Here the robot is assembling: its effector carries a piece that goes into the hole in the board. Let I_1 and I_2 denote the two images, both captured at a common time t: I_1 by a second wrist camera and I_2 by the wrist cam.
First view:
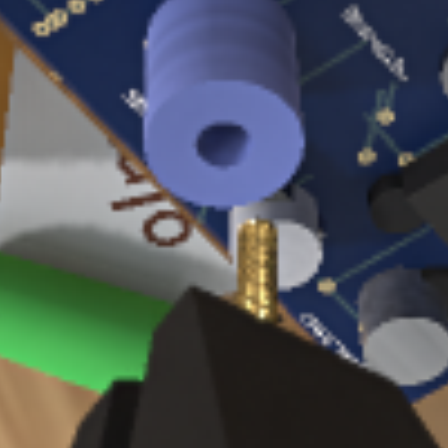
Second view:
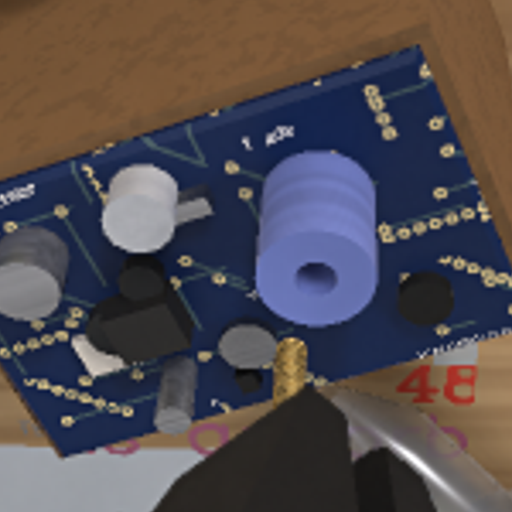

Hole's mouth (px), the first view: (223, 145)
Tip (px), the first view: (258, 233)
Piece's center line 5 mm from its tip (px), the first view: (257, 279)
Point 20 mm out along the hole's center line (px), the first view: (229, 328)
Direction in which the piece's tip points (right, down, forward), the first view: [0.00, -0.51, 0.86]
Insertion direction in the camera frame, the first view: [-0.04, -0.51, 0.86]
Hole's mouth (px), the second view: (315, 279)
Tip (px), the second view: (291, 349)
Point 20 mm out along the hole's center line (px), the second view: (310, 424)
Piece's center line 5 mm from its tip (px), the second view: (289, 384)
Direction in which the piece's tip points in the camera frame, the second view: [0.00, -0.51, 0.86]
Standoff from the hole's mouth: 8.3 mm
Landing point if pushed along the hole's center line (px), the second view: (294, 293)
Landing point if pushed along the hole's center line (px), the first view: (254, 161)
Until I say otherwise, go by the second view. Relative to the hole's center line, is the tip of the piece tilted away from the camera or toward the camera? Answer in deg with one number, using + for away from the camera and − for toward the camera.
2
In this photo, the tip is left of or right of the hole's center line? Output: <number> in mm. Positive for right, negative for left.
-2.1
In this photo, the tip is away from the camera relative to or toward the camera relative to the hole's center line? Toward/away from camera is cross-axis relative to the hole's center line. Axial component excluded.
Away
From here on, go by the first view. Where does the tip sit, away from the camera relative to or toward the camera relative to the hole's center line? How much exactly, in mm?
Away, 1.7 mm
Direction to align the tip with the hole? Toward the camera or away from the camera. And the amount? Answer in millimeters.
Toward, 1.7 mm
